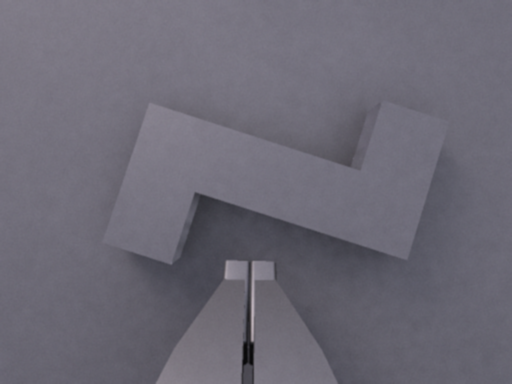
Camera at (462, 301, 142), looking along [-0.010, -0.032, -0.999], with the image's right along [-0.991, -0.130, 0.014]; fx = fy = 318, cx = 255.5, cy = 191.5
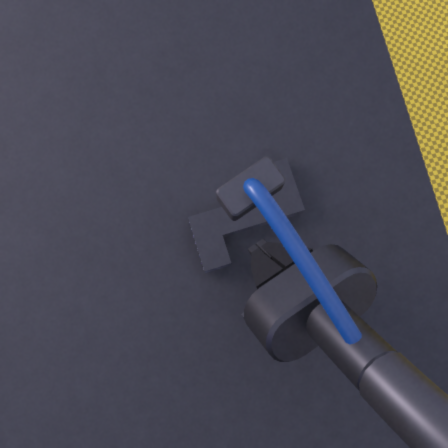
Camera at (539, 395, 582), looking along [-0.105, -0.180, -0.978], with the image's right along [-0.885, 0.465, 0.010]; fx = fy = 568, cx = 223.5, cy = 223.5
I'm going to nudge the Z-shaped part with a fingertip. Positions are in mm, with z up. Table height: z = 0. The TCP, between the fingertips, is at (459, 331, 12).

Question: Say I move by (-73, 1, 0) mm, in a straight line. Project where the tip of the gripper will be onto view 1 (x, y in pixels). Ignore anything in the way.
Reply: (425, 299)

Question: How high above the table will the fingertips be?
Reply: 12 mm

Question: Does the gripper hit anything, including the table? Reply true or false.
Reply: false
